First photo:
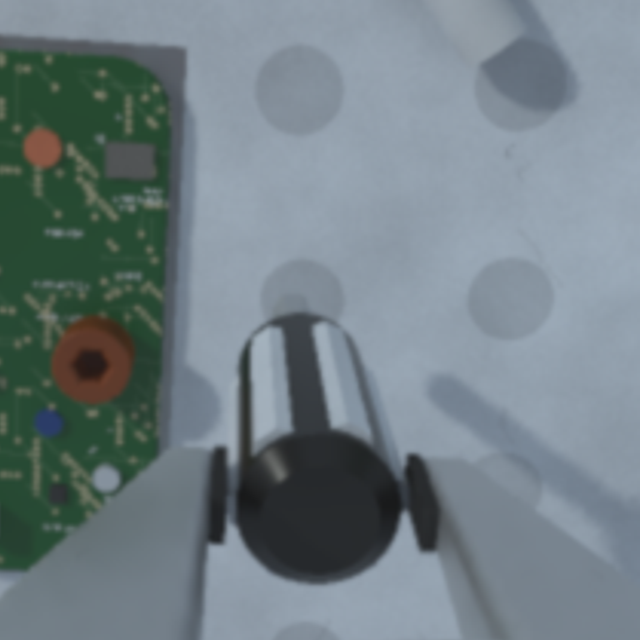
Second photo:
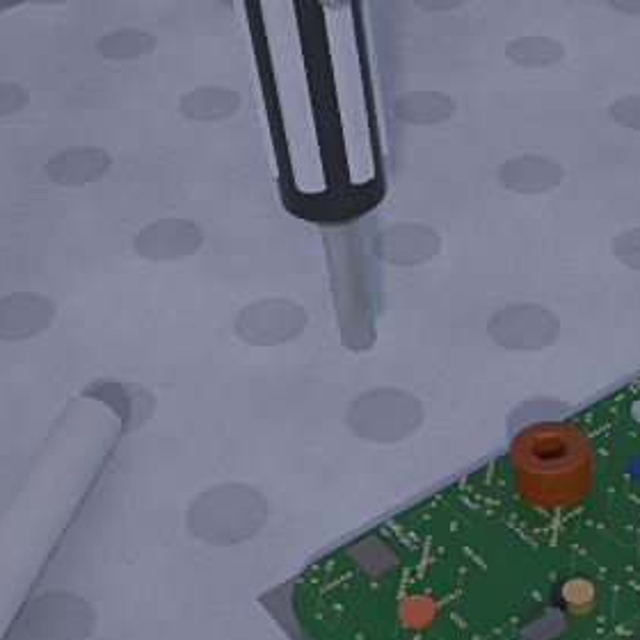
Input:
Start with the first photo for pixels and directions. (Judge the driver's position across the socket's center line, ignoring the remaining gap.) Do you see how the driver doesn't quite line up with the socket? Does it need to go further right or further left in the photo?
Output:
It needs to go further left.
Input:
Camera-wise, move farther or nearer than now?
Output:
Farther
